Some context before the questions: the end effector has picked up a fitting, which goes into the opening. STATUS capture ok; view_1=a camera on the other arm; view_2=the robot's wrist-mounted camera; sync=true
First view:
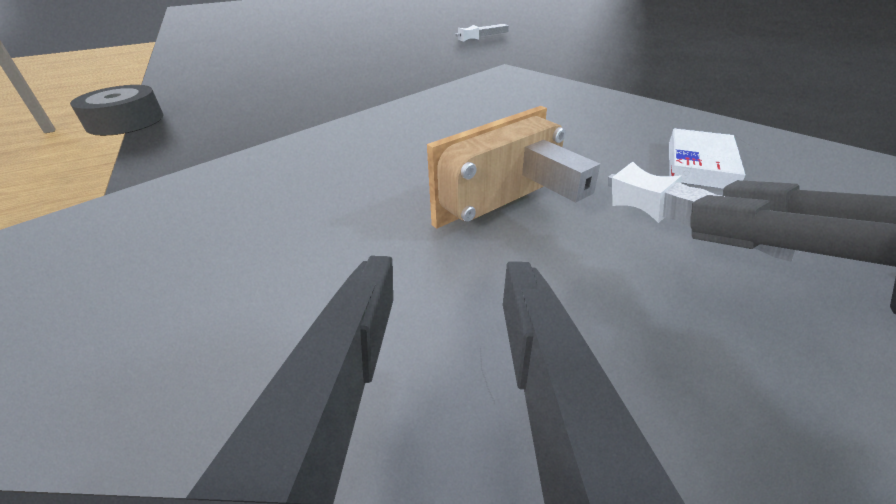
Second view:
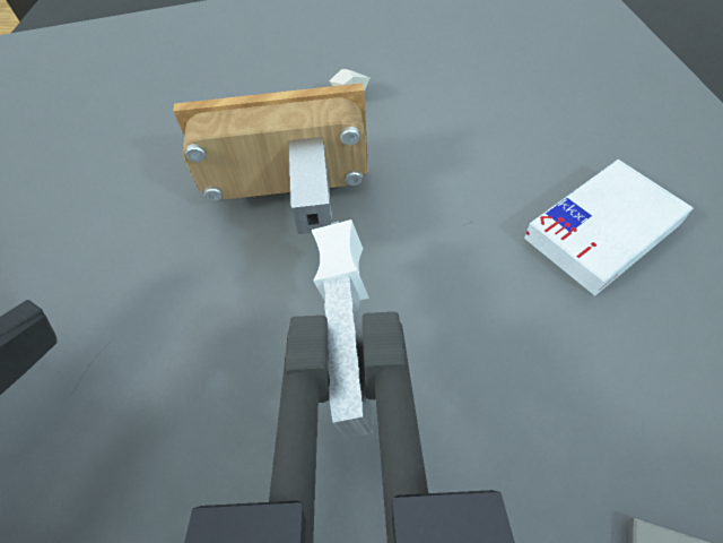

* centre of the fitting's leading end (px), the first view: (609, 180)
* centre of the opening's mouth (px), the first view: (587, 183)
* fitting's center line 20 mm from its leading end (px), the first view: (655, 194)
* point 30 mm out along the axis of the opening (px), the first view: (655, 215)
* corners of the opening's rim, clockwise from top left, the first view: (586, 179), (591, 176), (589, 187), (584, 190)
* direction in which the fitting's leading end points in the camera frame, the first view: [-0.59, -0.40, 0.70]
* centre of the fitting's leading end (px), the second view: (336, 226)
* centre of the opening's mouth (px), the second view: (312, 219)
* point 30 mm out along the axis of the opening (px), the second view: (318, 298)
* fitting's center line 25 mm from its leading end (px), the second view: (342, 288)
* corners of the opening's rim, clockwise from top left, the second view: (306, 215), (316, 213), (318, 223), (309, 225)
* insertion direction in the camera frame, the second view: [-0.11, -0.83, 0.55]
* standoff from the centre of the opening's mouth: 0.5 cm
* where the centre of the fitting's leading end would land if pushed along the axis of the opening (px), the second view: (335, 215)
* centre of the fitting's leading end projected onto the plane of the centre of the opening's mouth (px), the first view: (600, 175)

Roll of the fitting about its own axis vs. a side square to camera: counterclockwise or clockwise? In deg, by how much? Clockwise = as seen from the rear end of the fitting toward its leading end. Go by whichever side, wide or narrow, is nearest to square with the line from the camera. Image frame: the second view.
Hard to tell from this view: somewhere between 8.0 deg counterclockwise and 38.0 deg counterclockwise. I'd look again from closer, or from another side.

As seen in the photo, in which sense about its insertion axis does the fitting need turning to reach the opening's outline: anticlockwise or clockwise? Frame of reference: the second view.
clockwise

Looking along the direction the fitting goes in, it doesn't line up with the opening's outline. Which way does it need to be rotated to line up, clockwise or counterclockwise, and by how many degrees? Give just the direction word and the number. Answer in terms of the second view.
clockwise 11.5

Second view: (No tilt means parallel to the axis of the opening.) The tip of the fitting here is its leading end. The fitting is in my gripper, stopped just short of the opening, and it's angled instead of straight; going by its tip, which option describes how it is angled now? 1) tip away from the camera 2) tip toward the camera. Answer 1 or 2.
1

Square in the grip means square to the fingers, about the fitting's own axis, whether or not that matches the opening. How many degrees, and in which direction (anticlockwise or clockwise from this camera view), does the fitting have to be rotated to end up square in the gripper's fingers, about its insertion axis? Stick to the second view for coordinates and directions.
14.0°, clockwise

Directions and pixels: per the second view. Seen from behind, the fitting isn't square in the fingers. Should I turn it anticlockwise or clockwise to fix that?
clockwise

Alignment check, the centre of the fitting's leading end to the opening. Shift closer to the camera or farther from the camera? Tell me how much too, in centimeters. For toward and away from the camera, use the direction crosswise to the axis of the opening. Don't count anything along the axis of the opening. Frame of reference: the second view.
0.1 cm farther

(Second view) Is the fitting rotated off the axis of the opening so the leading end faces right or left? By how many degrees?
0.9 deg right

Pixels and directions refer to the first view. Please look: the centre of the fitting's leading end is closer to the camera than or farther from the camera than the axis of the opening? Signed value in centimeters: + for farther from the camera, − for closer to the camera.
0.6

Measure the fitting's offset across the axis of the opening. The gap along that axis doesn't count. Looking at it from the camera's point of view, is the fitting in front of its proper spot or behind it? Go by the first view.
behind
